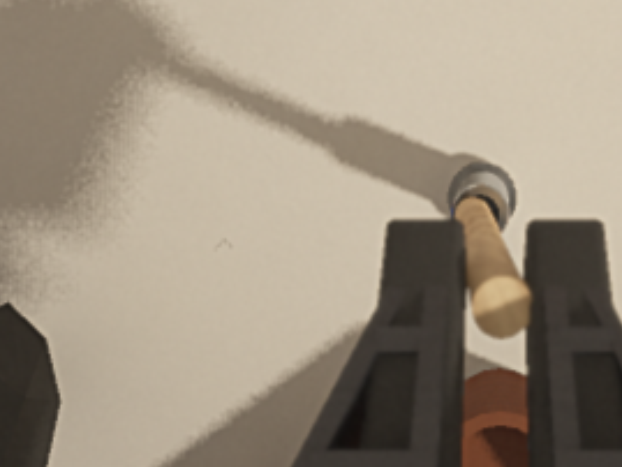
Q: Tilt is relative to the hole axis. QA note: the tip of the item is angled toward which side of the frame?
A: Left
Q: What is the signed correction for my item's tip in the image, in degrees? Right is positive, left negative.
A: 5°
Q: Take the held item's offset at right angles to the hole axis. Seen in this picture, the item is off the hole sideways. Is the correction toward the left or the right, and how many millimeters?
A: Toward the right, 1.4 mm
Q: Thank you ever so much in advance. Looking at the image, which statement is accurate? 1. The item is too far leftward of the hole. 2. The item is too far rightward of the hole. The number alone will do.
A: 1
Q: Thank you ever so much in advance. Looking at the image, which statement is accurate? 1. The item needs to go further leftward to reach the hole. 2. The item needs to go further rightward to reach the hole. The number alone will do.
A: 2
